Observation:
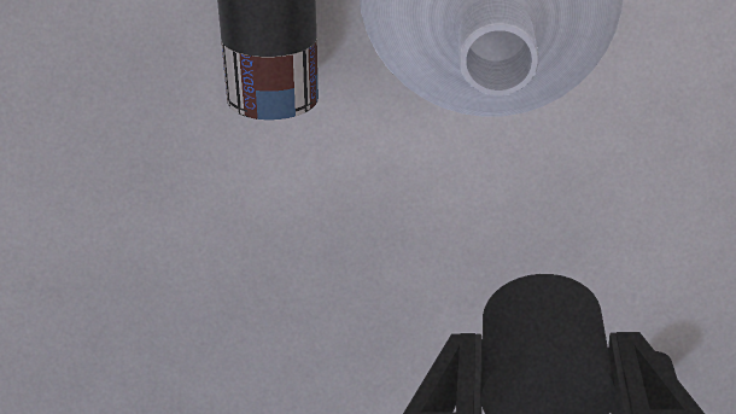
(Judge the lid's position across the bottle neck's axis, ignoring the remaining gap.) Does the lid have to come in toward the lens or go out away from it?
in
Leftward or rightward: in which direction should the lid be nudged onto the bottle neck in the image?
Leftward
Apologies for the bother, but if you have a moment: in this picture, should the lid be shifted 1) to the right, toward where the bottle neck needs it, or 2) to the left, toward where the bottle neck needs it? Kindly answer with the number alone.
2
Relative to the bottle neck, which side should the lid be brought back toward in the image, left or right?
Left
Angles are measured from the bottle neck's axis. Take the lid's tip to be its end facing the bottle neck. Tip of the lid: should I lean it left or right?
Left.
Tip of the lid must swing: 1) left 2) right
1
